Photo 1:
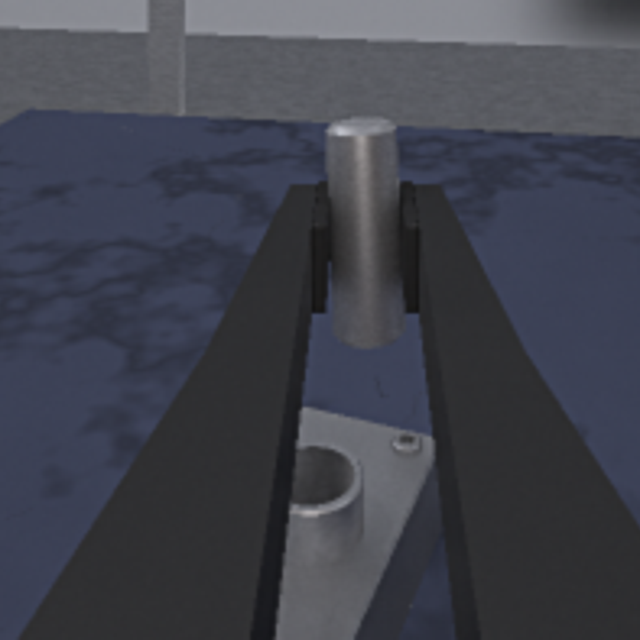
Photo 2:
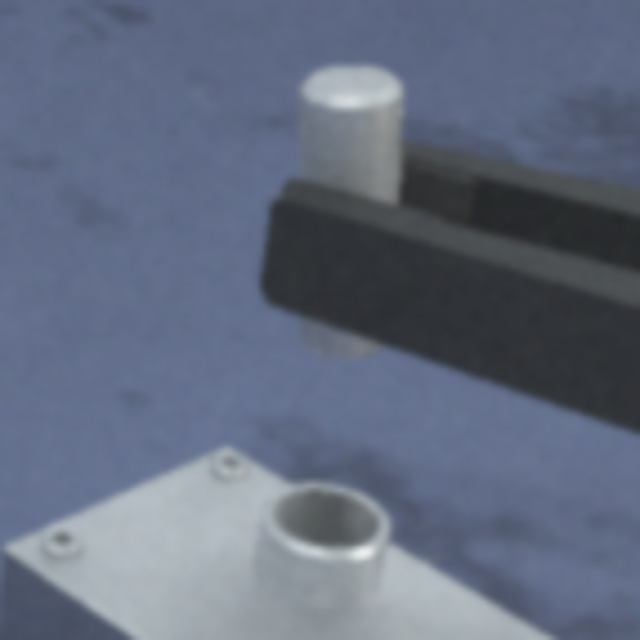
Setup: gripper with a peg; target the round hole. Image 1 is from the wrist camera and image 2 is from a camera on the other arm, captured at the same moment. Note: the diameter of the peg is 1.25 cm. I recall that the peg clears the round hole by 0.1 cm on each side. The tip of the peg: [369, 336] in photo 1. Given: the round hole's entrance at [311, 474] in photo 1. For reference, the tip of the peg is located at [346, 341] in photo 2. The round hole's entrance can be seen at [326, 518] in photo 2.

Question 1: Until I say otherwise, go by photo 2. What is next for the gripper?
Tilt the peg's rear end 8° right, pivoting on its tip. Shift the peg 1.5 mm right and 10.5 mm closer to the camera. Then guide it straight in.
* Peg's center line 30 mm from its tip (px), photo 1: [362, 156]
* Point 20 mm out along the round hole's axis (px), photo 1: [311, 356]
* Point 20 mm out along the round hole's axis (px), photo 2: [350, 388]
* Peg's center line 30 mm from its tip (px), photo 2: [350, 125]
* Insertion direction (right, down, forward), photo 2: [-0.11, 0.83, 0.55]
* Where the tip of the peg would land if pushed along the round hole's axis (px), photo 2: [322, 476]
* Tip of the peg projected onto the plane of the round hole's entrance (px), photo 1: [369, 458]
